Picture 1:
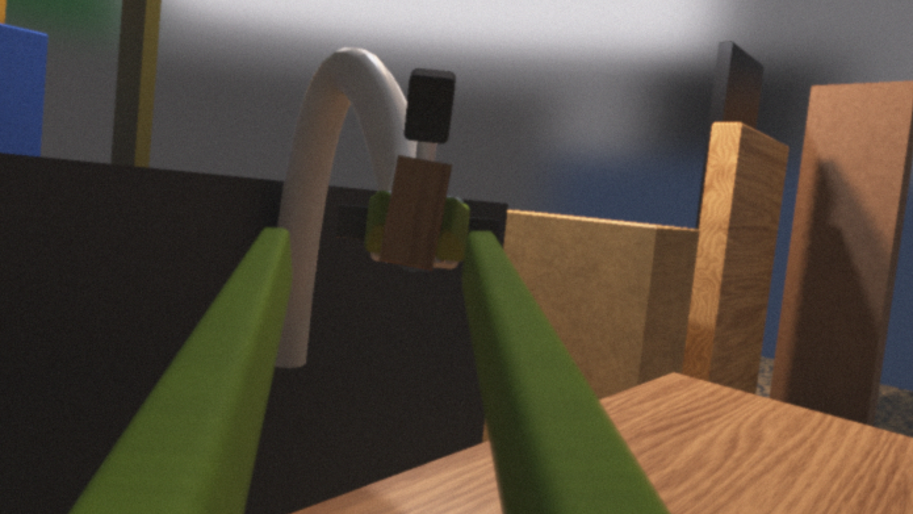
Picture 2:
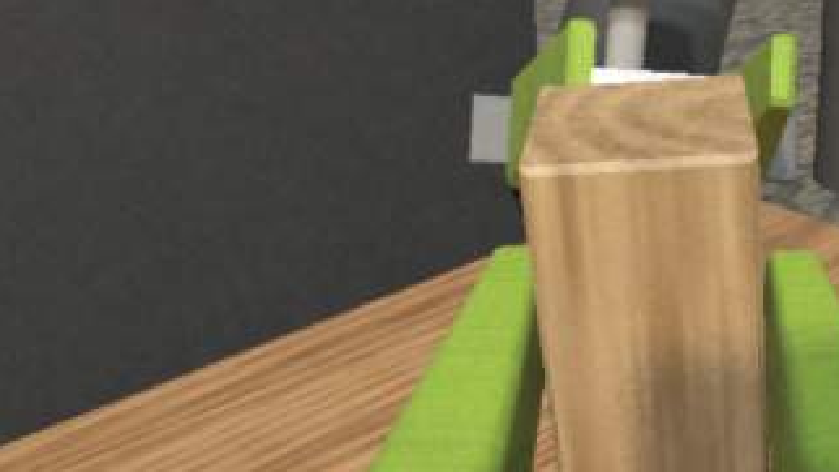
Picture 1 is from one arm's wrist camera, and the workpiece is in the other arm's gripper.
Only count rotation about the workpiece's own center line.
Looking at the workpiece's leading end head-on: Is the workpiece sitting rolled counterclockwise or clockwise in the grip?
clockwise

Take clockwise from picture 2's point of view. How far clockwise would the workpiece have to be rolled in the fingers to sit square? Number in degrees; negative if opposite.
5

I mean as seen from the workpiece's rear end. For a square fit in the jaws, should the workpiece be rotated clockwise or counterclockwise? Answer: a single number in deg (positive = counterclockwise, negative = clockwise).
-5
